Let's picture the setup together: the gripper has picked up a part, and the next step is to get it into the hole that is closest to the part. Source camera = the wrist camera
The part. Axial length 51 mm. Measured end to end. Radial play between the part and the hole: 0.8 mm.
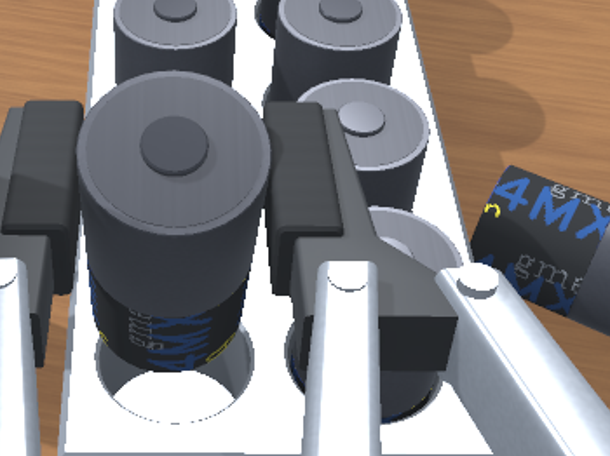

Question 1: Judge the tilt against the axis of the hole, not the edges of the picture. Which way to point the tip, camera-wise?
Toward the camera.
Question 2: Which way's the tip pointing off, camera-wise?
Away from the camera.
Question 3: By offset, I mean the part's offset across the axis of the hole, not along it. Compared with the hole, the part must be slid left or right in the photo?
Right
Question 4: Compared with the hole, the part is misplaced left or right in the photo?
Left
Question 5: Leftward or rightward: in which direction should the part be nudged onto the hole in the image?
Rightward
